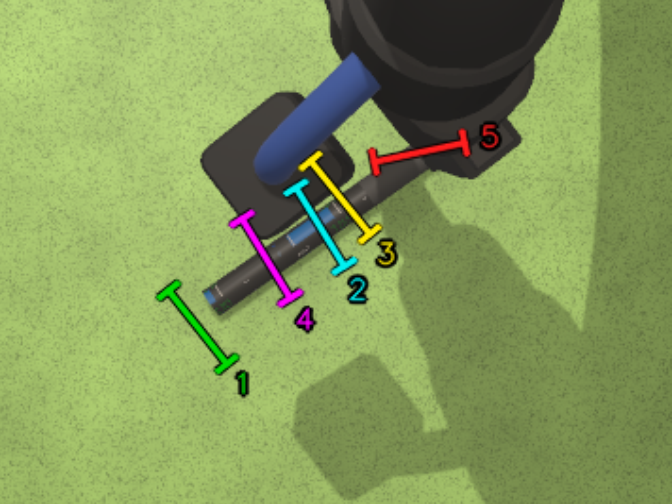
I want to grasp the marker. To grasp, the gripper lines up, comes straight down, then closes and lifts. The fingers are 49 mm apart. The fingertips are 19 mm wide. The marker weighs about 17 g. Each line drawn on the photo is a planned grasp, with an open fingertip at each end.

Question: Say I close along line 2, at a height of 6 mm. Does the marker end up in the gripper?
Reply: Yes.
